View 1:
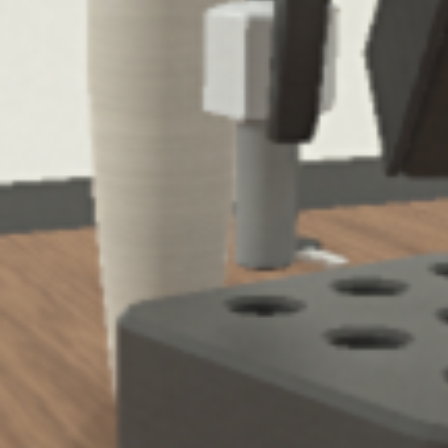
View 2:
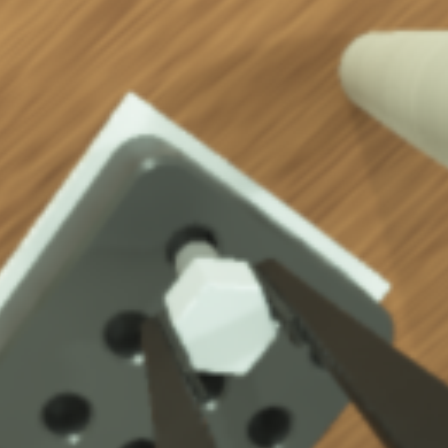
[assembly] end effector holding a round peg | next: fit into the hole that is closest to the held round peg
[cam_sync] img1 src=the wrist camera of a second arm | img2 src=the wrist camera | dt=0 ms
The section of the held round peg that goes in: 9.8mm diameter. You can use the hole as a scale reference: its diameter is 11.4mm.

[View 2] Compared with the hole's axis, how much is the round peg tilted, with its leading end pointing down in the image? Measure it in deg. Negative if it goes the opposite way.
-1
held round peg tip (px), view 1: (264, 263)
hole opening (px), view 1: (263, 305)
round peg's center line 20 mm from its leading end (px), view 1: (268, 138)
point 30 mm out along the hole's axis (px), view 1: (268, 117)
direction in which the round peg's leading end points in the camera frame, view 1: [0.04, 0.92, 0.39]
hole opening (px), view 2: (194, 252)
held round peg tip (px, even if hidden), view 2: (197, 262)
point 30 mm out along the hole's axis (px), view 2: (223, 294)
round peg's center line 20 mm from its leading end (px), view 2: (210, 293)
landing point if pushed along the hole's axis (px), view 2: (190, 253)
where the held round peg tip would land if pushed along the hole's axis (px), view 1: (263, 306)
